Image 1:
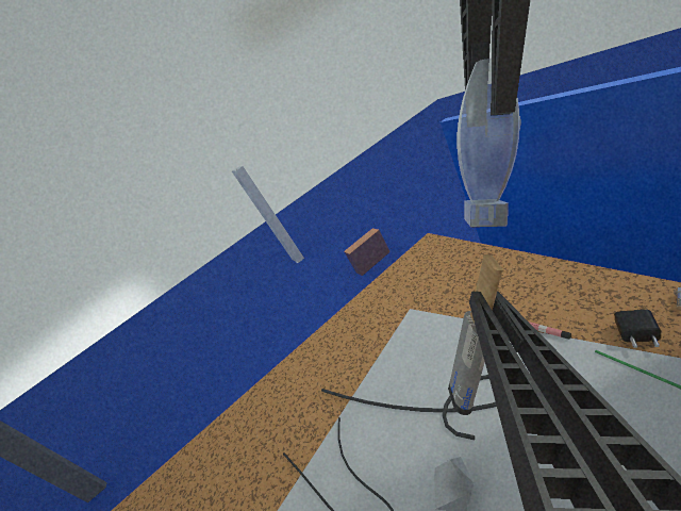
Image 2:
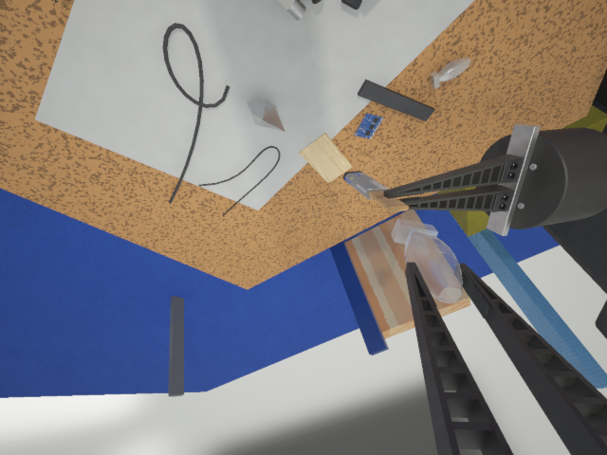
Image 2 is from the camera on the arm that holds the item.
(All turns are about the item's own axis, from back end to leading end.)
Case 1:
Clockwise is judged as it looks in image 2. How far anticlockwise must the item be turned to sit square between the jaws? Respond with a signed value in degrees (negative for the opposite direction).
11.5
